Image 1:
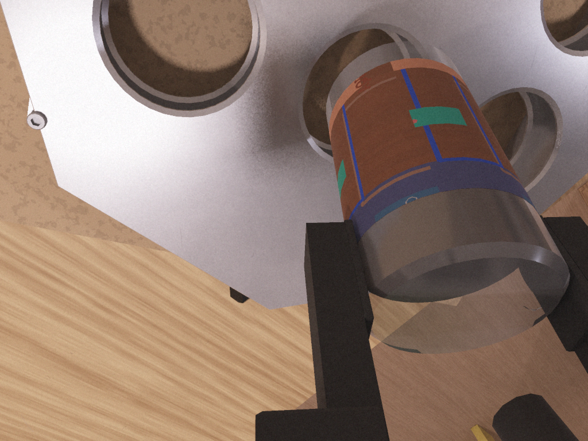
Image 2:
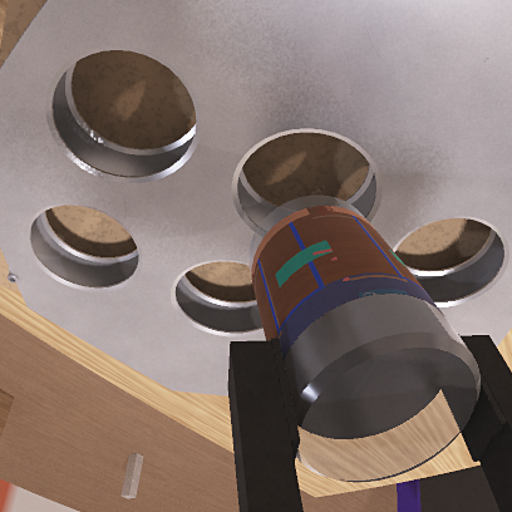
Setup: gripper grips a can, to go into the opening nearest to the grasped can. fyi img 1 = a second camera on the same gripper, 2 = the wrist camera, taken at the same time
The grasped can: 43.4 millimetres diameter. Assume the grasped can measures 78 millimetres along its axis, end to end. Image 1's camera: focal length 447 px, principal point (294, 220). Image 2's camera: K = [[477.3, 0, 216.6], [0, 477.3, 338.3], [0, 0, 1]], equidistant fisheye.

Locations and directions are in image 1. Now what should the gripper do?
Swing the can's tail end 9° right and 19° up in the image, pivoting on its leading end. Move the can 6.2 mm down in the image. Then guide it straight in.
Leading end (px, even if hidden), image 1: (391, 101)
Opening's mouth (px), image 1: (368, 101)
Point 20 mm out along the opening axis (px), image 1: (388, 116)
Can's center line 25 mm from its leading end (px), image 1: (408, 151)
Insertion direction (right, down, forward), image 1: [-0.22, -0.48, 0.85]
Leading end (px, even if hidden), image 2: (311, 254)
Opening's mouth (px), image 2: (307, 194)
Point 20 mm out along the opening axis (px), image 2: (308, 230)
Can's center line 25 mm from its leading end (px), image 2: (330, 291)
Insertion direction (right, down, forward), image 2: [0.11, -0.81, 0.57]
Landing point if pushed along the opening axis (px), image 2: (309, 207)
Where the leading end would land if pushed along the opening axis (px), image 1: (364, 84)
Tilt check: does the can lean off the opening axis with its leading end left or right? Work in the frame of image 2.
Left
